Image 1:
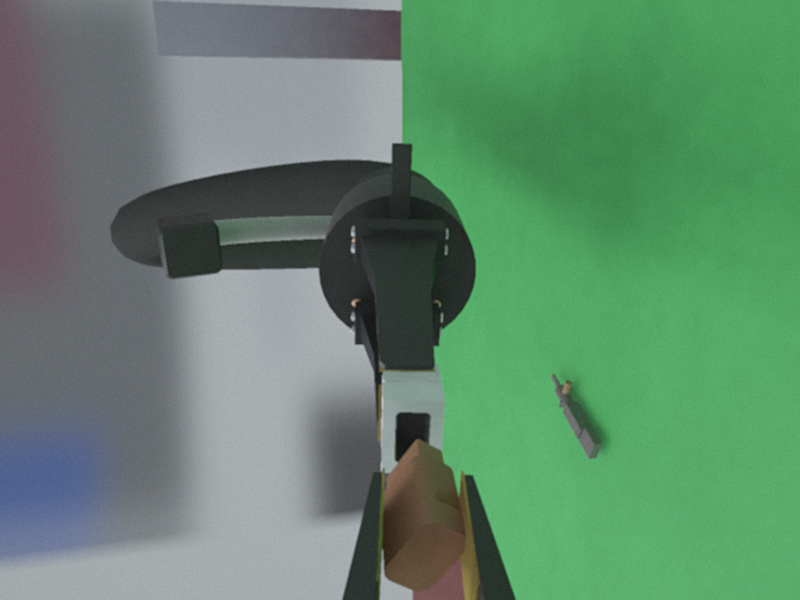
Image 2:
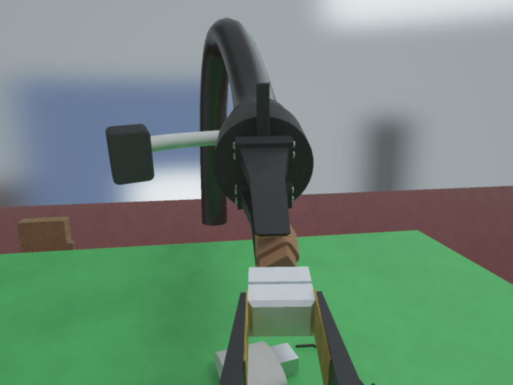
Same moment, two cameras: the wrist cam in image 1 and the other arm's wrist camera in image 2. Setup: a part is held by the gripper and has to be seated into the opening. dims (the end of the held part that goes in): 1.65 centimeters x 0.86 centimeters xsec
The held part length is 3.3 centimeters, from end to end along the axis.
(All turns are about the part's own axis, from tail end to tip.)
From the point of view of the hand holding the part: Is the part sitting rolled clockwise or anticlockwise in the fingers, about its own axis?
clockwise
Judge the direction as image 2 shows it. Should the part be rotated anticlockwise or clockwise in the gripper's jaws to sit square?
clockwise
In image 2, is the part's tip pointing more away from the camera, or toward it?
toward
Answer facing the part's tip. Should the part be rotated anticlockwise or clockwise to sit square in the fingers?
clockwise
